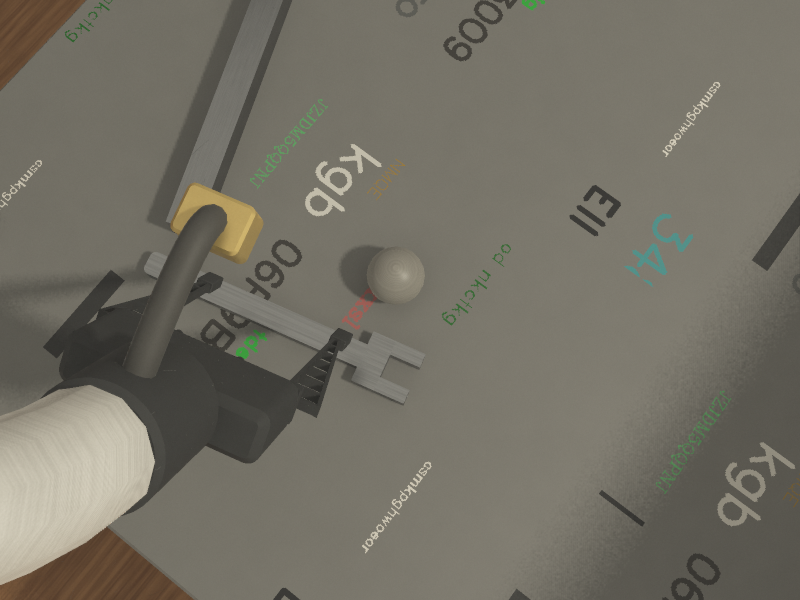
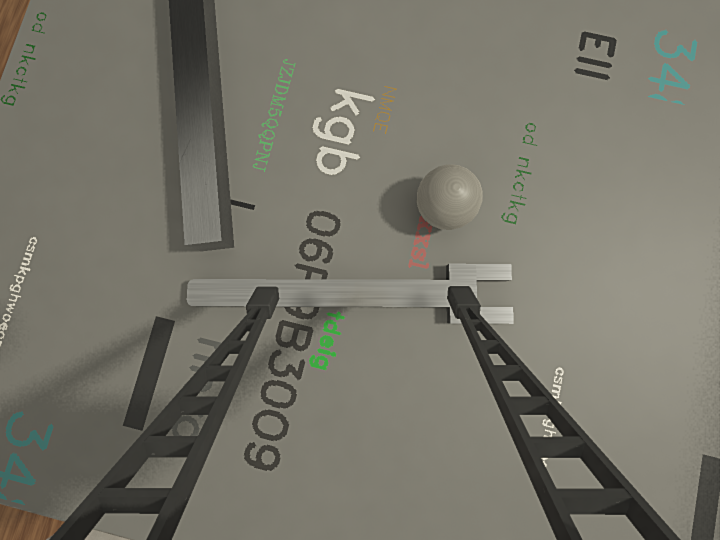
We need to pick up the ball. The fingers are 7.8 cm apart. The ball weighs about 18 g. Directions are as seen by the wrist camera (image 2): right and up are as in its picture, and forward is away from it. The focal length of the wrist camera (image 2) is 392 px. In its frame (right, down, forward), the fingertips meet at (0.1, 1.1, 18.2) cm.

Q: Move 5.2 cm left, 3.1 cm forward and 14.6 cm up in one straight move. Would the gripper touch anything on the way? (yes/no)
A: no

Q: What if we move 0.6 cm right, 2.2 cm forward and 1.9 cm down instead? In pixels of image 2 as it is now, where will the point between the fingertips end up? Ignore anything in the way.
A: (374, 326)

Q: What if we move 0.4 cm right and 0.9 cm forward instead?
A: (371, 291)

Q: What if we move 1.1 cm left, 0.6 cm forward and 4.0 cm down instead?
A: (340, 375)

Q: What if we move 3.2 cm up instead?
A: (363, 223)

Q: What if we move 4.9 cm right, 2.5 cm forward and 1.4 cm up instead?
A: (455, 263)

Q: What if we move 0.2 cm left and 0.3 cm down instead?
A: (359, 298)

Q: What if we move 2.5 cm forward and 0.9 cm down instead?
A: (362, 306)
